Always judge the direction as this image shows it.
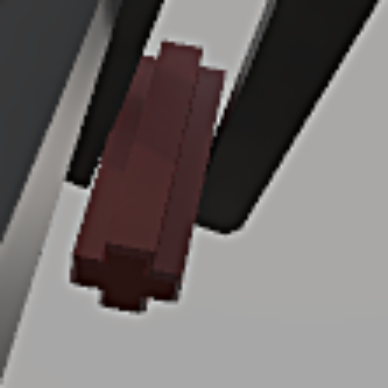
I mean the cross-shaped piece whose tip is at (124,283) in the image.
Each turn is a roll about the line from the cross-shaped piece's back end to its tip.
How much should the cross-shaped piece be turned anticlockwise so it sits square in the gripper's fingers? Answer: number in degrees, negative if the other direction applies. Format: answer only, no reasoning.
-13
